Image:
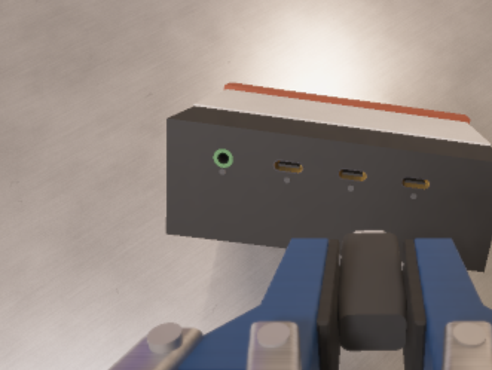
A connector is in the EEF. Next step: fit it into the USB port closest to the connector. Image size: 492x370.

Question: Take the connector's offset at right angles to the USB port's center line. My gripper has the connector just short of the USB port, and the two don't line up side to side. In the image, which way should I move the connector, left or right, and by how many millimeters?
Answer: Left, 5.0 mm

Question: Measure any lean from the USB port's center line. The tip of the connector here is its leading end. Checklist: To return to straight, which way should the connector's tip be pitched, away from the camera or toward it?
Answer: The tip should be pitched 3° away from the camera.

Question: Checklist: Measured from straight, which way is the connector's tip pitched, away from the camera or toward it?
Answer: The tip is pitched 3° toward the camera.

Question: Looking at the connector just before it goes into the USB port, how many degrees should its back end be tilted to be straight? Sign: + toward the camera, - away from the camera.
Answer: +3°

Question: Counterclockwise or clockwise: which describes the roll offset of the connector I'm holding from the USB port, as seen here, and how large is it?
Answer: Counterclockwise, 8°.

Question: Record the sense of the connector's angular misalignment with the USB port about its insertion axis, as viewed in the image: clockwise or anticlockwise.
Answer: anticlockwise

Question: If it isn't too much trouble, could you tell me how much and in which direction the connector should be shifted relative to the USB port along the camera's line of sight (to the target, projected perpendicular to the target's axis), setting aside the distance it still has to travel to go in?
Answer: 3.2 mm toward the camera

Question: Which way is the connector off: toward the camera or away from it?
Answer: Away from the camera, 3.2 mm.
